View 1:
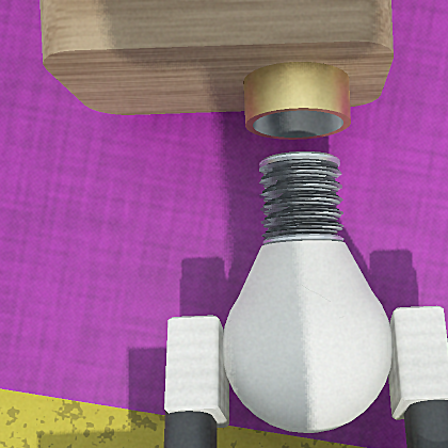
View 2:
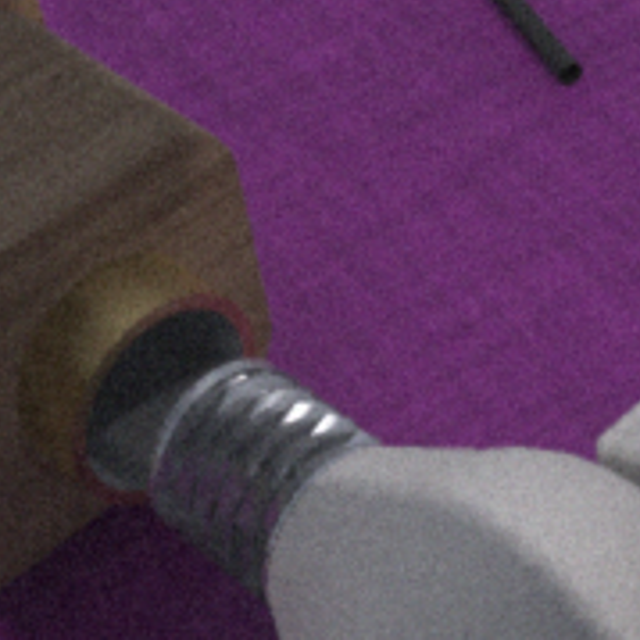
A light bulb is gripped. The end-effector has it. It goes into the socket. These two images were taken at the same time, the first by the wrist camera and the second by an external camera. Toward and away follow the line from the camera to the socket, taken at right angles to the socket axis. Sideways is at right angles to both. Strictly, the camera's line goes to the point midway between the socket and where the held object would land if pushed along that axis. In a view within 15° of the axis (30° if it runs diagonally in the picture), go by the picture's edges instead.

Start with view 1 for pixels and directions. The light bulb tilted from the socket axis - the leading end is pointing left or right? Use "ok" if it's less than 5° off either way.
ok
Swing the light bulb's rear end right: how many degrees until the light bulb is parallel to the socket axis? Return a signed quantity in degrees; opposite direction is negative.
0
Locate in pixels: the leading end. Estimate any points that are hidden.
[299, 161]
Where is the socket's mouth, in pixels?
[298, 125]
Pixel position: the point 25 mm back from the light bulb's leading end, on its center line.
[305, 285]
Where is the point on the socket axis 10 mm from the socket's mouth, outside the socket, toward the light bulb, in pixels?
[300, 174]
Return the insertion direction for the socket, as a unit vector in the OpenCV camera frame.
[-0.04, -1.00, -0.01]
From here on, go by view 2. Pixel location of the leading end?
[217, 439]
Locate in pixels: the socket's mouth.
[166, 399]
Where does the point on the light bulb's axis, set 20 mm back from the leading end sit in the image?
[367, 556]
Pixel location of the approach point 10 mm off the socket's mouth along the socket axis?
[236, 453]
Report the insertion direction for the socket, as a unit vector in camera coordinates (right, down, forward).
[-0.67, -0.31, 0.67]
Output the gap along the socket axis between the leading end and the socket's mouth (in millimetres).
7
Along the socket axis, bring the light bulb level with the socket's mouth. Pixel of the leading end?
[167, 400]
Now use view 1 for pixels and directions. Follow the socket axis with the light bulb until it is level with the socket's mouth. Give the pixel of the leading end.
[298, 125]
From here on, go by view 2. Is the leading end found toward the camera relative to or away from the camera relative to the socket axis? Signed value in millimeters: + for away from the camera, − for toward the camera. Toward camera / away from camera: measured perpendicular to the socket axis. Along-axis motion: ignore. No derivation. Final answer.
0
